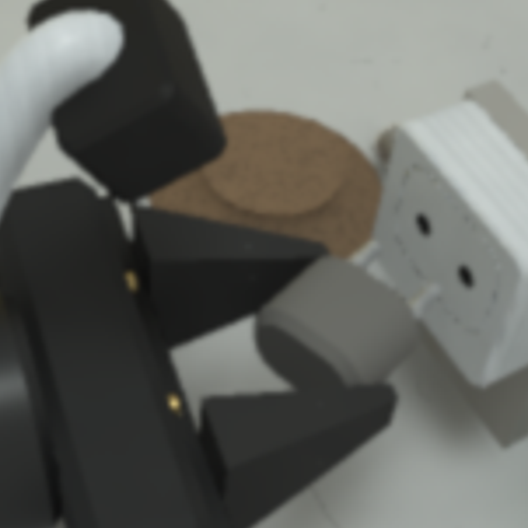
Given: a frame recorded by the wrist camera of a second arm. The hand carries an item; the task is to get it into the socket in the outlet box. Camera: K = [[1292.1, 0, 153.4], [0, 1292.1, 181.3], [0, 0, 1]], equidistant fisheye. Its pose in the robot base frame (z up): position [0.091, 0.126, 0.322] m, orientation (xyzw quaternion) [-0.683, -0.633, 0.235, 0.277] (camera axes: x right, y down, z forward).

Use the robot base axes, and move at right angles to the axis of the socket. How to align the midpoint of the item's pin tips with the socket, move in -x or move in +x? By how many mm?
0.0 mm

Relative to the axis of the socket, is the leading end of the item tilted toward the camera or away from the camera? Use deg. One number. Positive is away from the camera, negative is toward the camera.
13

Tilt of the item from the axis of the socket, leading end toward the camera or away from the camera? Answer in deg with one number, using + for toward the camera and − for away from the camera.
-13

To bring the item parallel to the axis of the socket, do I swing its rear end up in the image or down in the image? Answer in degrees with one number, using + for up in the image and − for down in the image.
16

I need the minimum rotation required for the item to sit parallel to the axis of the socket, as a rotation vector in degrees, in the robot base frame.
[2, 1, -21]

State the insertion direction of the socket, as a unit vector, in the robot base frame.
[-0.37, 0.93, 0.00]

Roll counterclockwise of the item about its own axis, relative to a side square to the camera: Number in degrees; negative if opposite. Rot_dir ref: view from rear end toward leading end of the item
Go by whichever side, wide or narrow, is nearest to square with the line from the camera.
19

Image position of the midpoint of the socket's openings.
(444, 250)

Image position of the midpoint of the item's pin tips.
(405, 266)

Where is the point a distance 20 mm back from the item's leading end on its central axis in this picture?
(358, 311)

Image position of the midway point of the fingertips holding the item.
(359, 330)

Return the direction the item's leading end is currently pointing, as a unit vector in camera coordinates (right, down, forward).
[0.67, -0.50, 0.55]

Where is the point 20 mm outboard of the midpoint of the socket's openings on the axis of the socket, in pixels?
(380, 277)

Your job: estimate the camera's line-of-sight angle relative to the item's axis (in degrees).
51

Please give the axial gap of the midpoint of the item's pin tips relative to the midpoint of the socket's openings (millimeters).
12.4

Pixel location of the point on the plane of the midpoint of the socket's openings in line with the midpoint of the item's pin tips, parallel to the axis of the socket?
(444, 250)

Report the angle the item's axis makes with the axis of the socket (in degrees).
21
